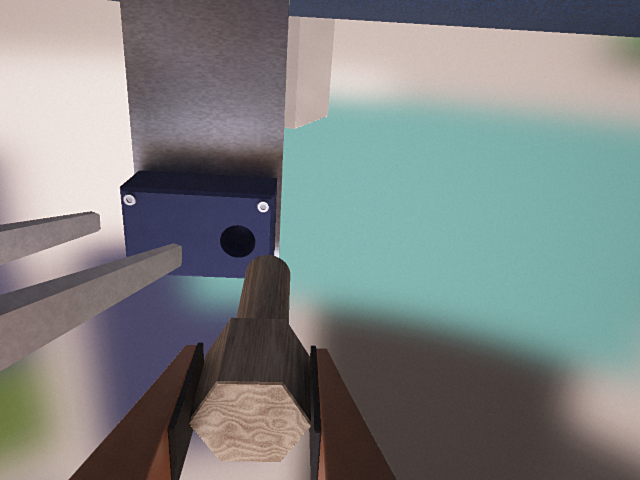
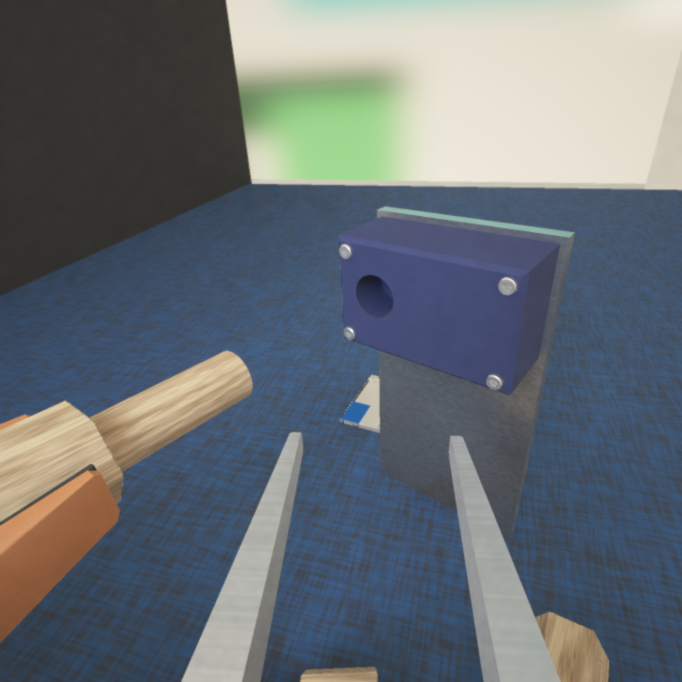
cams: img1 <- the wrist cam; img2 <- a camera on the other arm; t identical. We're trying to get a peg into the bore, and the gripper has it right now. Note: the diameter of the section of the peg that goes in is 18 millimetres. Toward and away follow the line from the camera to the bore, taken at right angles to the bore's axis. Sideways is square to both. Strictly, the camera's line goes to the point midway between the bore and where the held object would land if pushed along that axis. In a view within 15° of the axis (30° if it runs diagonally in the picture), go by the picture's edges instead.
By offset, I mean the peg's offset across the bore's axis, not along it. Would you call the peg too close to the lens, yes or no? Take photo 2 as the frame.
No
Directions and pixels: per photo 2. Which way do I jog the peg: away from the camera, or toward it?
toward
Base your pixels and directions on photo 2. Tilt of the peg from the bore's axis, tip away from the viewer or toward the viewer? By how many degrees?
away, 1°
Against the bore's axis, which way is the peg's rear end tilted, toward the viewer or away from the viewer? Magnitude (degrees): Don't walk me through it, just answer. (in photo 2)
toward, 1°
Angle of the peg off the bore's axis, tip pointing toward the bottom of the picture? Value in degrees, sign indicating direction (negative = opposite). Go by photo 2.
2
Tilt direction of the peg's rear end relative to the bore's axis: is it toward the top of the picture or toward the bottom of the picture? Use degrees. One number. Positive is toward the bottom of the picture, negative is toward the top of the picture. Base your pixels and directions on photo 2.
-2
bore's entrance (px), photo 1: (237, 241)
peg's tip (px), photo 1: (268, 274)
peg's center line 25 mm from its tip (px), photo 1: (264, 309)
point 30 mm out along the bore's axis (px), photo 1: (230, 267)
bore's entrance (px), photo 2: (374, 296)
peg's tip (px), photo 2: (235, 374)
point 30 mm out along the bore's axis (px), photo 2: (326, 325)
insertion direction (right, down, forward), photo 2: [0.61, -0.41, 0.67]
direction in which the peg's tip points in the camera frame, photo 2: [0.62, -0.38, 0.69]
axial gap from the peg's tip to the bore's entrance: 59.4 mm
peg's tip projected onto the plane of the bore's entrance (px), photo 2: (339, 311)
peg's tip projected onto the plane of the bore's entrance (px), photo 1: (274, 222)
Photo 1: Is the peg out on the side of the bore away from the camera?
No
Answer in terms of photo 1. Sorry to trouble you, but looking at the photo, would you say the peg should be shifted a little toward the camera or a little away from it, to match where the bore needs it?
away
